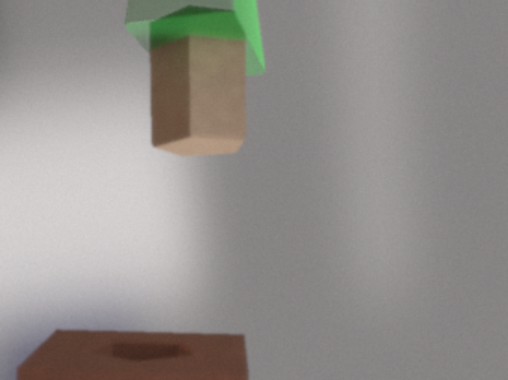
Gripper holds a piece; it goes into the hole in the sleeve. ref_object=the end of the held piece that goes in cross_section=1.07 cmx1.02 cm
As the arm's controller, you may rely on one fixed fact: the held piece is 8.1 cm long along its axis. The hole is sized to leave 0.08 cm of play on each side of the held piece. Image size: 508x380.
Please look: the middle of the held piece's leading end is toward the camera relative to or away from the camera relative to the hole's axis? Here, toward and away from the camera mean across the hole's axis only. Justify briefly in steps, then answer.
Tip at (201, 147), hole at (141, 349)
Gap along the axis ≈ 22.0 mm
Pushed straight in, it lands at (195, 342)
Its miss has a component of 8.2 px away from the camera
Scale that way ≈ 1.56 px/mm
Offset = 8.2 / 1.56 = 5.3 mm
So: Away

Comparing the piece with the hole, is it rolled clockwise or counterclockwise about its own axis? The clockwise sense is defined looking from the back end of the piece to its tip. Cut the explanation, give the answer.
Clockwise

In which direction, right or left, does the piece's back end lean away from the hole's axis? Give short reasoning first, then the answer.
Tip at (201, 147)
10 mm back along its center line: (200, 54)
If it were straight, that would be at (204, 51)
The difference has a component of 3.2 px left
At about 9.11 px/mm, that's 3.2 / 9.11 = 0.4 mm
Its back end leans asin(0.4 / 10) = 2° that way, so its tip points right
So: Left

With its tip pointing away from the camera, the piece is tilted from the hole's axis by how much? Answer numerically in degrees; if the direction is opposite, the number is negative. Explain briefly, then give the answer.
If it were straight, the piece would be seen about 91° from end-on
It's seen about 102° from end-on
Its back end leans 102 - 91 = 11° away from the camera, so its tip points toward the camera
So: -11

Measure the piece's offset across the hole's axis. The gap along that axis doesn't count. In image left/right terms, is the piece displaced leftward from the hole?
No
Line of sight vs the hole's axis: 79°
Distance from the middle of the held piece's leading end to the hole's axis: 8.2 mm
